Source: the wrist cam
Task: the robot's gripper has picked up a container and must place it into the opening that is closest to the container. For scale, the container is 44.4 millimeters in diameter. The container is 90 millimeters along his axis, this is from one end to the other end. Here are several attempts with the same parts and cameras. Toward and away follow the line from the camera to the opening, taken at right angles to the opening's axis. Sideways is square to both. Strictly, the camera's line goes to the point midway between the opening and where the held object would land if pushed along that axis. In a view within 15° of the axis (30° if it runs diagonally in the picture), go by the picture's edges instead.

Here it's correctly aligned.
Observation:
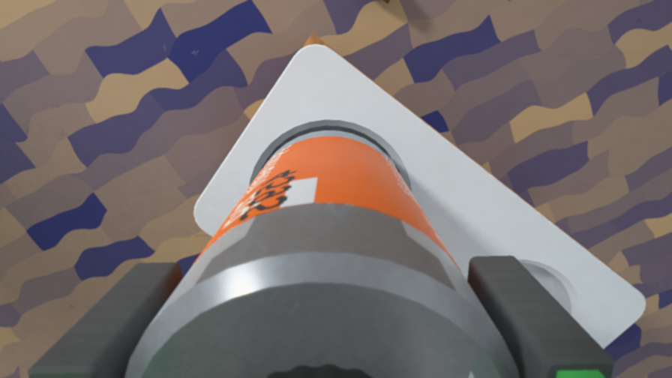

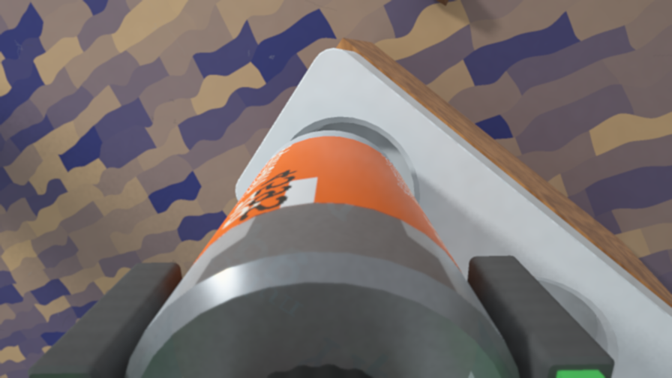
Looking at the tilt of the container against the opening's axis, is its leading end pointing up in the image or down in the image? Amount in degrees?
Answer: 1° up
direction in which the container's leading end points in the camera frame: [0.00, -0.30, 0.95]

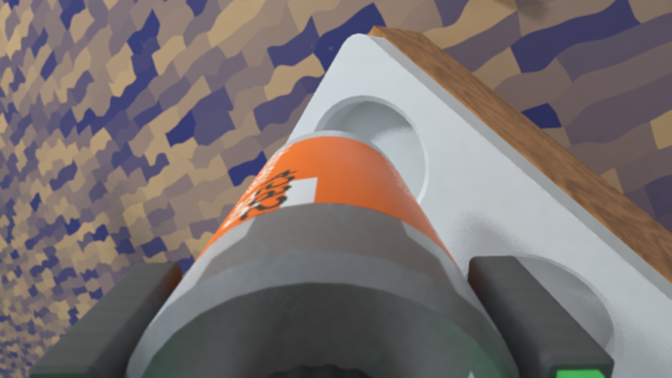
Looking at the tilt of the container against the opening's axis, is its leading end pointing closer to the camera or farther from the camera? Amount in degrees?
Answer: 31° farther
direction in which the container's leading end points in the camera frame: [0.00, -0.30, 0.95]

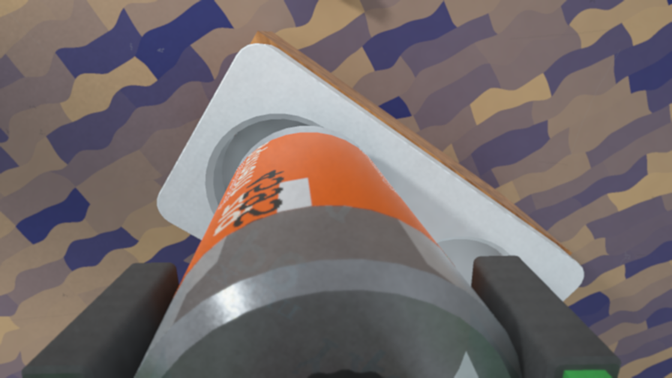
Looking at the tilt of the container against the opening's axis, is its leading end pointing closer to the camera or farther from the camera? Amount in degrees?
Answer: 3° farther
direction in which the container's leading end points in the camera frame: [-0.11, -0.32, 0.94]

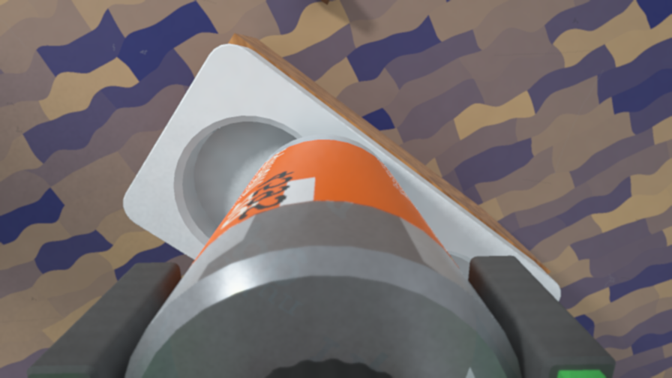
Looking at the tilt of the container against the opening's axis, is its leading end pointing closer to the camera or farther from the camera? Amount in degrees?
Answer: 2° farther
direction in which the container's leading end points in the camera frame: [-0.02, -0.28, 0.96]

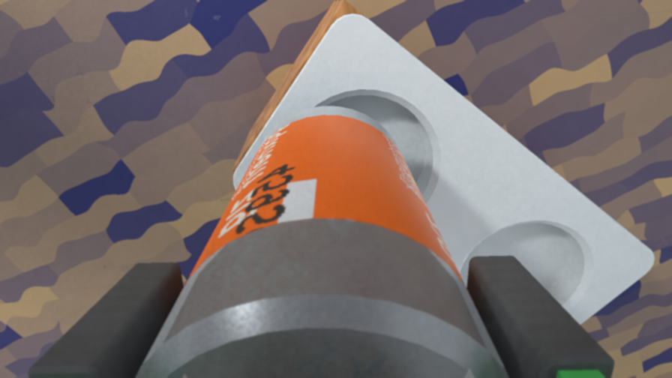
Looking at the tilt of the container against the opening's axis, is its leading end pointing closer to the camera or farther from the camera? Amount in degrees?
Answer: 2° closer
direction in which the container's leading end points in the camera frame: [0.00, -0.43, 0.90]

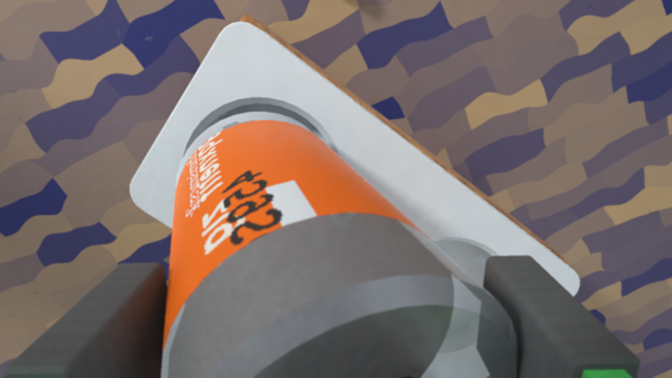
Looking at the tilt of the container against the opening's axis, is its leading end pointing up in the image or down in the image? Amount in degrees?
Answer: 6° up
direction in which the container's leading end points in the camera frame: [-0.33, -0.39, 0.86]

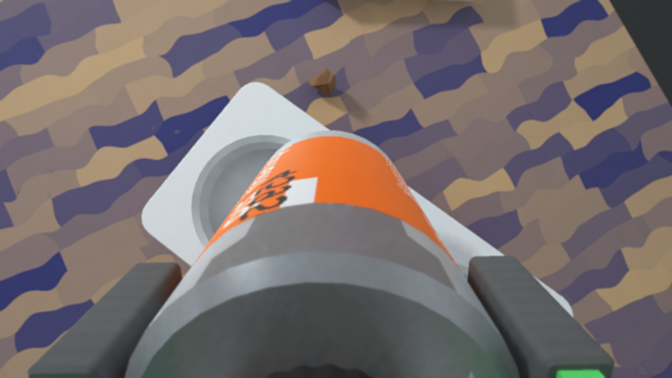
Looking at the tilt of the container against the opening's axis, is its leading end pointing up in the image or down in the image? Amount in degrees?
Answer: 26° up
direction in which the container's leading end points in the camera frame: [0.00, -0.30, 0.95]
